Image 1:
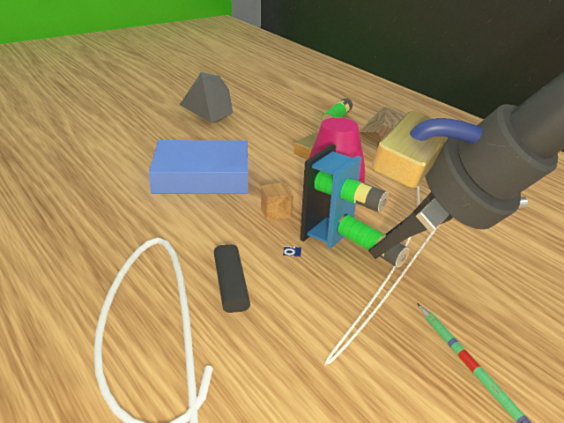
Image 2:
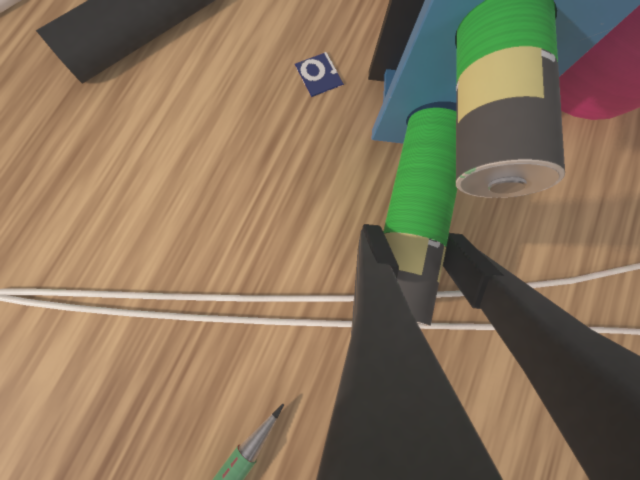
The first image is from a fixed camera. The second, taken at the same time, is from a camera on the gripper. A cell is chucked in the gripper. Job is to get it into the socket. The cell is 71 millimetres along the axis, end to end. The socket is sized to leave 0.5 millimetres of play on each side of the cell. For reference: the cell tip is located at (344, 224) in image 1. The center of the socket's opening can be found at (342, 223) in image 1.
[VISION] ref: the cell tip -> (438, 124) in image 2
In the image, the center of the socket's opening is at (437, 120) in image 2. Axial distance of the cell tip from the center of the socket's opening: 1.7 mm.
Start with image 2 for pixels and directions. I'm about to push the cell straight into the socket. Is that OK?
No. Tilt the cell's tail end 9° to the right, pivoting on its leading end. Then push it straight in.
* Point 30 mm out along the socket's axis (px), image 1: (369, 234)
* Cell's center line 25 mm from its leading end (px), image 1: (364, 235)
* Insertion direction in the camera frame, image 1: [-0.82, -0.33, 0.48]
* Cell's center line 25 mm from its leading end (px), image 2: (424, 189)
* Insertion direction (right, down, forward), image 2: [0.09, -0.97, 0.21]
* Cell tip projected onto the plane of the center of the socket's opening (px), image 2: (438, 120)
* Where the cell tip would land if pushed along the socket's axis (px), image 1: (343, 223)
